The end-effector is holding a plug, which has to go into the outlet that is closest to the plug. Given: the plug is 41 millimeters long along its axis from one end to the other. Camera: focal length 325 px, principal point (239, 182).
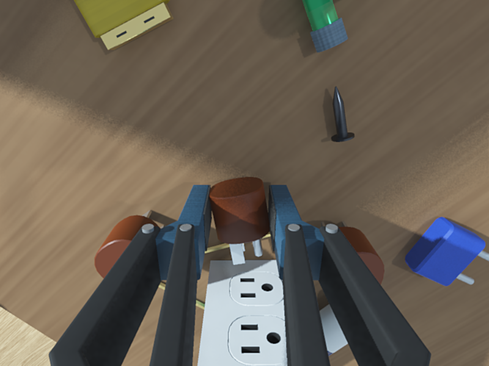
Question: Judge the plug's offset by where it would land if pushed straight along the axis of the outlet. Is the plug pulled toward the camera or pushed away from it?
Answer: pushed
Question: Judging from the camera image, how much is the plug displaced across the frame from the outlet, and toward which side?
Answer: 4.9 mm toward the left
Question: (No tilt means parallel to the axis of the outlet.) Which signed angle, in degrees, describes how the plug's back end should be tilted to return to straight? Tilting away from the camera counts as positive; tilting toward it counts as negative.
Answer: -5°
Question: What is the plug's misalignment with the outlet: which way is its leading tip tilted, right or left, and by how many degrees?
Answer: Right, 10 degrees
